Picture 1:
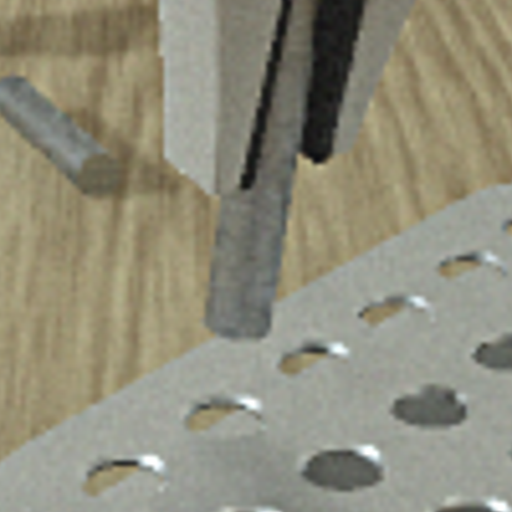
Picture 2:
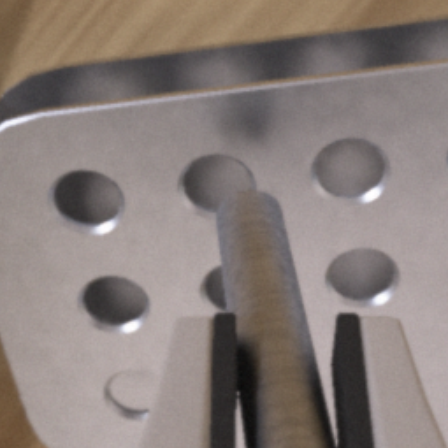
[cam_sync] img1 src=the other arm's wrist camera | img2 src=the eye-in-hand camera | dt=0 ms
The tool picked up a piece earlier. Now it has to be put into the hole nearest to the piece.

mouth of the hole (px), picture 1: (223, 415)
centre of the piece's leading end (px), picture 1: (236, 325)
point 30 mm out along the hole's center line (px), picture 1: (222, 210)
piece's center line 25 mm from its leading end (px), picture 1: (263, 151)
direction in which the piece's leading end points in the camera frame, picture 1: [-0.13, 0.86, 0.49]
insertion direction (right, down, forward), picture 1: [0.00, 0.85, 0.53]
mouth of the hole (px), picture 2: (216, 187)
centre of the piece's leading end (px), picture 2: (248, 216)
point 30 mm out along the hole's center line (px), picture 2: (206, 334)
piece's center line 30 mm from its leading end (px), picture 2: (282, 401)
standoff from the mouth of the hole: 10.8 mm
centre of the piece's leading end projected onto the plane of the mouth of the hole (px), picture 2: (249, 172)
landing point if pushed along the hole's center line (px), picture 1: (236, 396)
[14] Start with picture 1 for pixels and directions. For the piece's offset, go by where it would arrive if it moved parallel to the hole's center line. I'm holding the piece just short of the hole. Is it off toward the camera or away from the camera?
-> It's off away from the camera.
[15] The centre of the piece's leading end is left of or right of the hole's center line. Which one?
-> right
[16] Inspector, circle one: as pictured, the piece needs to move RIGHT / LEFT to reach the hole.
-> Left
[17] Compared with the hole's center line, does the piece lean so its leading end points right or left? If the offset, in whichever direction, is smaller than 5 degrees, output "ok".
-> left
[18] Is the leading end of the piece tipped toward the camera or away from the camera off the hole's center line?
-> toward
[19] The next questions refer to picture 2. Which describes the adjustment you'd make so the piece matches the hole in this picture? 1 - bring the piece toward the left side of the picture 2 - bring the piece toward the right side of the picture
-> 1
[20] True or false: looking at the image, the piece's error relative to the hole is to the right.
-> True
